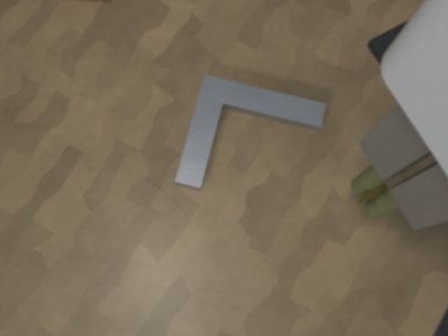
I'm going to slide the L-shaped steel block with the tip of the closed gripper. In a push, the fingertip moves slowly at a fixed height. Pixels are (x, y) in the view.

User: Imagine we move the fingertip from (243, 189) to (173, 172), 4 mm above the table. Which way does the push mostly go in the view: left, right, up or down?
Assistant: left

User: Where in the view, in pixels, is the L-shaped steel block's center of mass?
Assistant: (236, 119)

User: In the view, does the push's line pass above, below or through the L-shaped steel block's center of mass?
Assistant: Below it

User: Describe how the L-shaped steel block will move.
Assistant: It slides, and turns clockwise by about 25° (seen from above).
